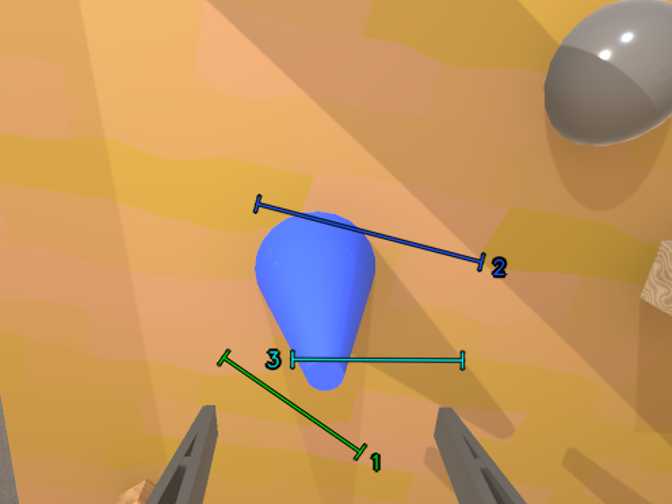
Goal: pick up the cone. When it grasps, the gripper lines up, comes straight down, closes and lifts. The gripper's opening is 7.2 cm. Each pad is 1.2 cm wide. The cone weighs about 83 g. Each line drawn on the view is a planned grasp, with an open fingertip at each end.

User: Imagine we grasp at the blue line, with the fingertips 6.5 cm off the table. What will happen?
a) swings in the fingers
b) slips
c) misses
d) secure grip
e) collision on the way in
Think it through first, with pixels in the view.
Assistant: Open fingertips: [257, 203] and [481, 262]
Way in: clear.
Between the pads: nothing. They close 2.6 cm to the side of it.
Answer: c
